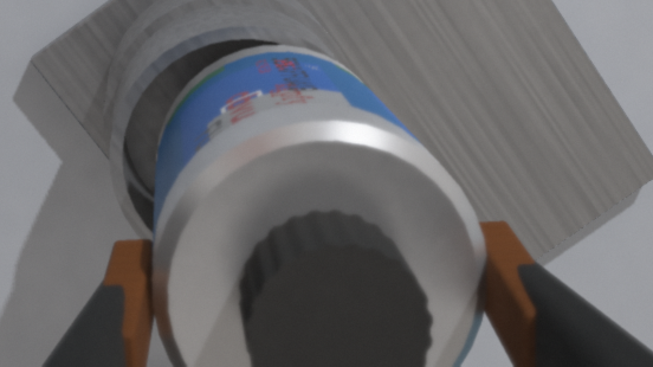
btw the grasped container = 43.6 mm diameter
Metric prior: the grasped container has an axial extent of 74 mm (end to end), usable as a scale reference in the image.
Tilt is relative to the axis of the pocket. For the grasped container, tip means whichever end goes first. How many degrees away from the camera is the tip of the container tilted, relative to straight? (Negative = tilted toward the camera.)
3°

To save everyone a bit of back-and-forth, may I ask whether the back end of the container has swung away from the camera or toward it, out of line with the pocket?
Toward

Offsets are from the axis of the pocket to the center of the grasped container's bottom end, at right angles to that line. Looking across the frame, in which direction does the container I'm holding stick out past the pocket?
To the right.

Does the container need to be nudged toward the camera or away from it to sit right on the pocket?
Toward it

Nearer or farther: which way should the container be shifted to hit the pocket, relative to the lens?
Nearer
